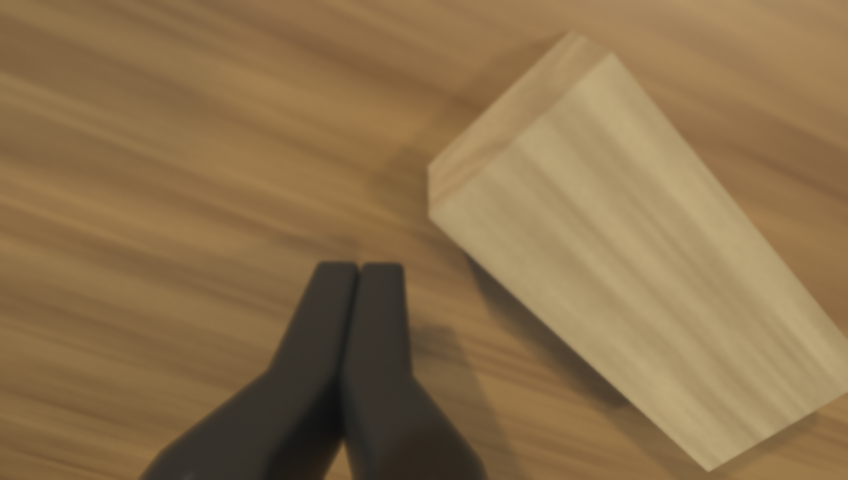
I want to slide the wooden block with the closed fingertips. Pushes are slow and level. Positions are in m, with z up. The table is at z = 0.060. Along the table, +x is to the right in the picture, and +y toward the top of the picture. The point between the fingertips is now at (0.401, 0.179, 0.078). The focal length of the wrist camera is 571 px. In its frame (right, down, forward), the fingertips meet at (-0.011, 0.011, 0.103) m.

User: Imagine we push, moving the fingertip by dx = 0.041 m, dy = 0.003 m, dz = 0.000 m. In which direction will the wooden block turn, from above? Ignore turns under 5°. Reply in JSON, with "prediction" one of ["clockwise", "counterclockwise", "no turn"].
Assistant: {"prediction": "clockwise"}
